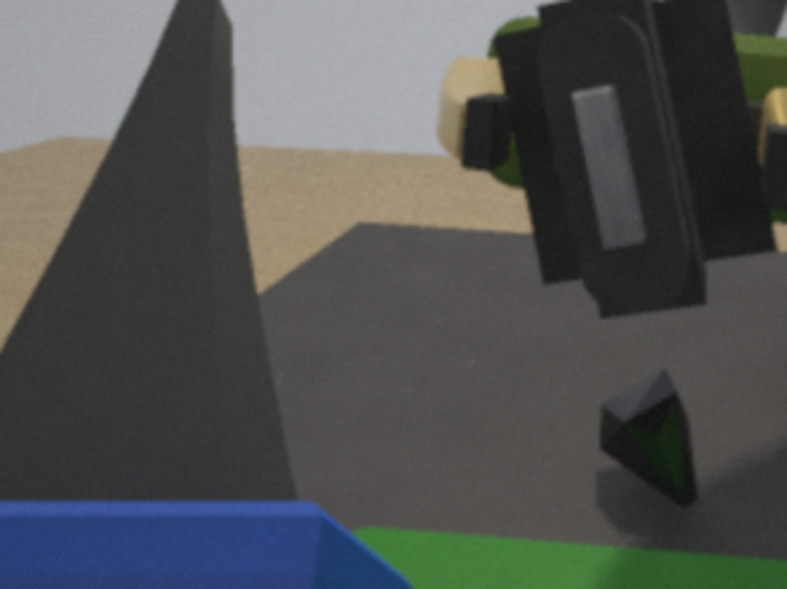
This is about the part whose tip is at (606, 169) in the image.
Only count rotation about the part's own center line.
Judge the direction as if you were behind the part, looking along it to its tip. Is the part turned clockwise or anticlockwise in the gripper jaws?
Clockwise
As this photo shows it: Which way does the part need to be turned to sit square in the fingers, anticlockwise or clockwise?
Clockwise
